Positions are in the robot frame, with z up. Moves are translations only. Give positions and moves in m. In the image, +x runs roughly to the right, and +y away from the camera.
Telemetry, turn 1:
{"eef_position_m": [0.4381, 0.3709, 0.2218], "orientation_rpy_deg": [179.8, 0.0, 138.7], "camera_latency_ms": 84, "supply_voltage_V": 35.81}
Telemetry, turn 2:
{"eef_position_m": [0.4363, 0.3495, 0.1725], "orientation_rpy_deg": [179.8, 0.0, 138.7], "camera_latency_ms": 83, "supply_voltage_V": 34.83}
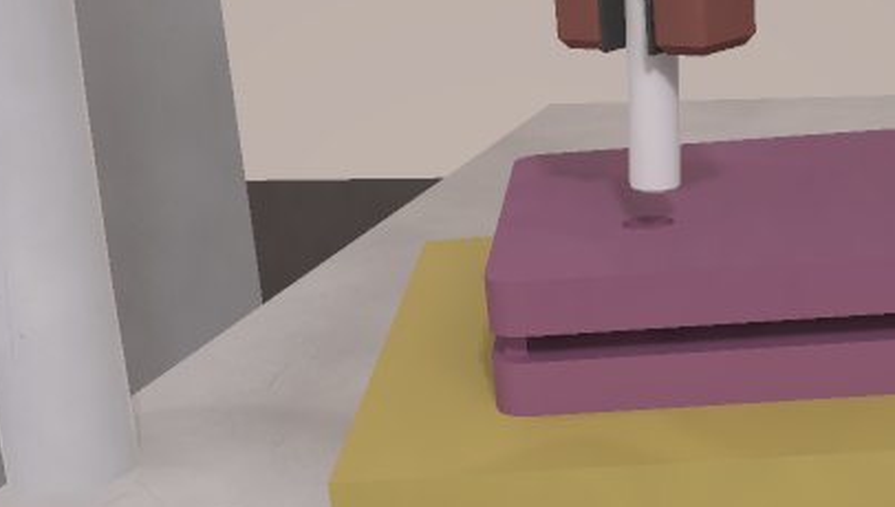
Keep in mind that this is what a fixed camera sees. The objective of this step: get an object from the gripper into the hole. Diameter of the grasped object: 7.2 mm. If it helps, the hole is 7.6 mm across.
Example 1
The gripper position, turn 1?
[0.4381, 0.3709, 0.2218]
